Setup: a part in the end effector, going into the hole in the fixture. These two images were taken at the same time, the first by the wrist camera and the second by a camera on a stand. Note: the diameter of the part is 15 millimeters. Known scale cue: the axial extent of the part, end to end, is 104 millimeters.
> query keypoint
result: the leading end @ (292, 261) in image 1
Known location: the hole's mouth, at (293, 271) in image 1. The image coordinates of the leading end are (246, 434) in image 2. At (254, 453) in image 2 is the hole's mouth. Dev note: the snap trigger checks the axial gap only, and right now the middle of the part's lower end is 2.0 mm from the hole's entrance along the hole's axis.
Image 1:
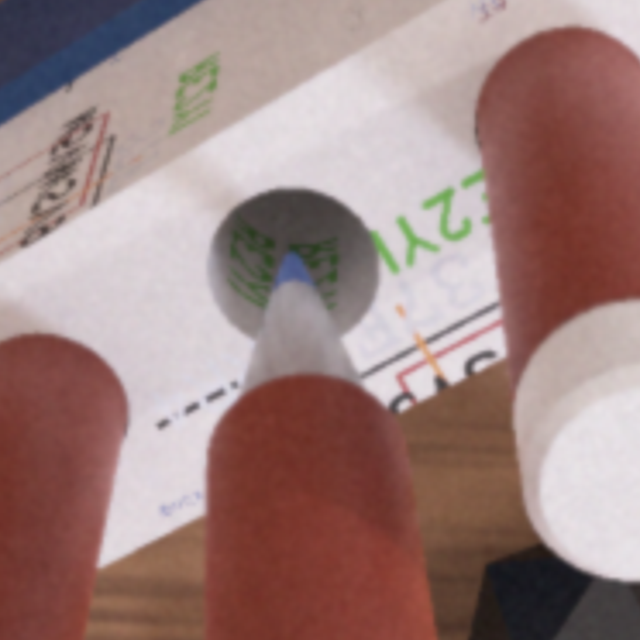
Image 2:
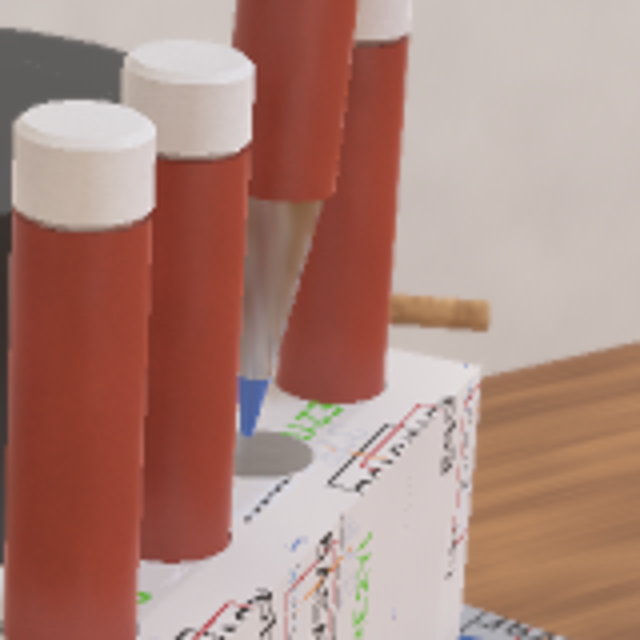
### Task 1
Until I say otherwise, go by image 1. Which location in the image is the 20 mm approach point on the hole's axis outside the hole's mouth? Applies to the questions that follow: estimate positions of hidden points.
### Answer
(286, 375)
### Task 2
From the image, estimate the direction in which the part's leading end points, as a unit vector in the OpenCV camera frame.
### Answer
[-0.06, -0.63, 0.78]
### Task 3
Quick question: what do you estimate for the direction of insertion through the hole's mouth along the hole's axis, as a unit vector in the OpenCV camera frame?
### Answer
[0.00, -0.62, 0.79]
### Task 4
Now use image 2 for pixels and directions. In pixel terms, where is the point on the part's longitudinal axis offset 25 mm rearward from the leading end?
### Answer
(267, 255)
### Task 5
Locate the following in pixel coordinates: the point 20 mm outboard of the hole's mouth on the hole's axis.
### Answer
(262, 311)
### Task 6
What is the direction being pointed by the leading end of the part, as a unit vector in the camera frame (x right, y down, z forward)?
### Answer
[-0.14, 0.93, 0.34]
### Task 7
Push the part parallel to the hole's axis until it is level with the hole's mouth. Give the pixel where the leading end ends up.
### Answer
(246, 448)
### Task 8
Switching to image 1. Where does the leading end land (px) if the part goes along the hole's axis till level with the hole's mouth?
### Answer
(292, 251)
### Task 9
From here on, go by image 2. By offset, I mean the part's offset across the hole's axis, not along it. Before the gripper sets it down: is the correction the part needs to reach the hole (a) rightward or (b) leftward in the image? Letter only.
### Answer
a
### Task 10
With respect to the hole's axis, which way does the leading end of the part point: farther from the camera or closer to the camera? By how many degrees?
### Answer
1° closer
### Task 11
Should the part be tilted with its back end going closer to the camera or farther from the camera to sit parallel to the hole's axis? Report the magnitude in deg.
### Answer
1° closer
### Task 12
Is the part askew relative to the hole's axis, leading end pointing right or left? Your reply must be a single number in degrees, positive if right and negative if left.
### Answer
-3
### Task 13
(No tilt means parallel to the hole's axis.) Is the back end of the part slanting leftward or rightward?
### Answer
It slants rightward.
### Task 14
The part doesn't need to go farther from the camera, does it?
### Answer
No, it doesn't.
